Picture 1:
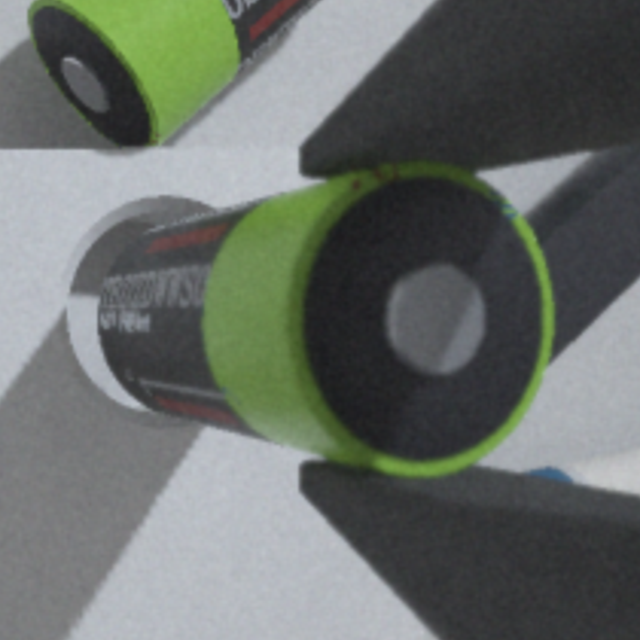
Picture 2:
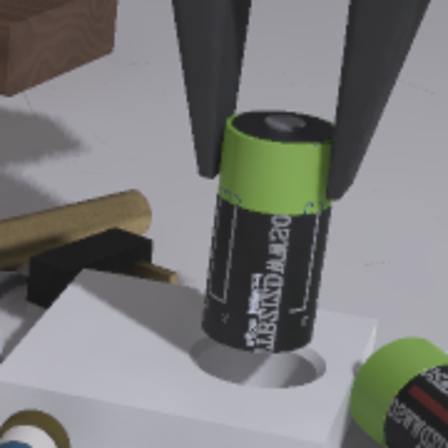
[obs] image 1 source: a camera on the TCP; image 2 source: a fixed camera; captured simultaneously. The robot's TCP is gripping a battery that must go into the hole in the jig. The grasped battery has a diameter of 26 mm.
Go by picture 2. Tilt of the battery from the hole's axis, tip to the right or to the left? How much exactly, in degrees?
0°

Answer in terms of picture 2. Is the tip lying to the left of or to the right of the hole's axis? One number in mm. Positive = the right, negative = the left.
-1

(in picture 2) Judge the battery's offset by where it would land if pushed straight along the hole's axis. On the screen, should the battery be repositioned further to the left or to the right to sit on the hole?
It should be repositioned further to the right.

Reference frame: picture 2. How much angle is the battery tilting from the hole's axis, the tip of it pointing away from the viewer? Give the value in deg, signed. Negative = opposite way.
0

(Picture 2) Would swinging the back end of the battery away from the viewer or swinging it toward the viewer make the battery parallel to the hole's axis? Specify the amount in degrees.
0°

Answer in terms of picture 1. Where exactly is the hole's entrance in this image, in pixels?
(170, 312)

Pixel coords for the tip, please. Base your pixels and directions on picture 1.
(190, 319)

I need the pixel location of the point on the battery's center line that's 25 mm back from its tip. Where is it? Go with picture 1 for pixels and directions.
(281, 319)

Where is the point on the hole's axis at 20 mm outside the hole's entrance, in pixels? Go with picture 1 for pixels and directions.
(232, 311)

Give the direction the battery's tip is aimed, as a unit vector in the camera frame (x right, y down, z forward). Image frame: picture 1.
[-0.32, -0.01, 0.95]

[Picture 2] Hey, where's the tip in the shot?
(256, 331)

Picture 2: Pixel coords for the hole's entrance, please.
(257, 359)

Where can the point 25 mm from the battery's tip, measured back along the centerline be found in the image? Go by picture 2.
(270, 231)

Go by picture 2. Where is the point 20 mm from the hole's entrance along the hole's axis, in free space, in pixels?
(268, 280)

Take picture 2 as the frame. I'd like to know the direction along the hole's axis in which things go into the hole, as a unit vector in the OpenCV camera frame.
[-0.04, 0.89, 0.46]

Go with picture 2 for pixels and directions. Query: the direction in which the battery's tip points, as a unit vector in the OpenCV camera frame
[-0.04, 0.89, 0.46]

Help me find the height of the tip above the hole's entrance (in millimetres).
7

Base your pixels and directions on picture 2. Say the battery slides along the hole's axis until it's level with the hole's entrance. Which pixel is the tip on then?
(253, 358)

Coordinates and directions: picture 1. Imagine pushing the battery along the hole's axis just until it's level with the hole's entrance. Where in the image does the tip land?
(170, 319)
